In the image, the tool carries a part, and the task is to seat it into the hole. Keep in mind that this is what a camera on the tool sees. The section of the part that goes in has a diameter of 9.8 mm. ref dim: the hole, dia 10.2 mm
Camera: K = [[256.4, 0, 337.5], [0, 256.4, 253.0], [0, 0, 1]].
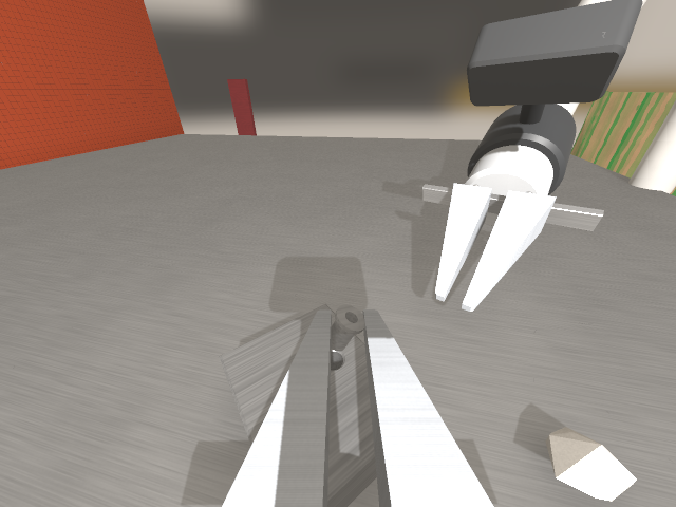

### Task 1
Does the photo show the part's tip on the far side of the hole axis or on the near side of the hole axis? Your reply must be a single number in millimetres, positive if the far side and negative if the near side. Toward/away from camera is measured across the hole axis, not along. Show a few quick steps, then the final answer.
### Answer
Tip at (335, 341), hole at (332, 358)
Gap along the axis ≈ 15.7 mm
Pushed straight in, it lands at (336, 363)
Its miss has a component of 4.7 px to the near side
Scale that way ≈ 1.88 px/mm
Offset = 4.7 / 1.88 = 2.5 mm
=> -2.5
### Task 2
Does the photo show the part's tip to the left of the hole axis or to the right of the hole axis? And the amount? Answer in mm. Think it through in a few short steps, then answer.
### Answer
Tip at (335, 341), hole at (332, 358)
Gap along the axis ≈ 15.7 mm
Pushed straight in, it lands at (336, 363)
Its miss has a component of 3.5 px right
Scale that way ≈ 2.11 px/mm
Offset = 3.5 / 2.11 = 1.7 mm
=> right, 1.7 mm
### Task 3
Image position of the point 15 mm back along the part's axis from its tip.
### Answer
(350, 319)
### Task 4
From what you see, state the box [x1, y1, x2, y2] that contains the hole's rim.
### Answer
[322, 349, 343, 368]
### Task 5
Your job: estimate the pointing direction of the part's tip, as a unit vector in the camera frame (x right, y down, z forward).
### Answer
[-0.40, 0.77, 0.49]
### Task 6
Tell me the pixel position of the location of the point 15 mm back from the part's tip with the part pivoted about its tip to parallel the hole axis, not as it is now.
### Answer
(335, 316)
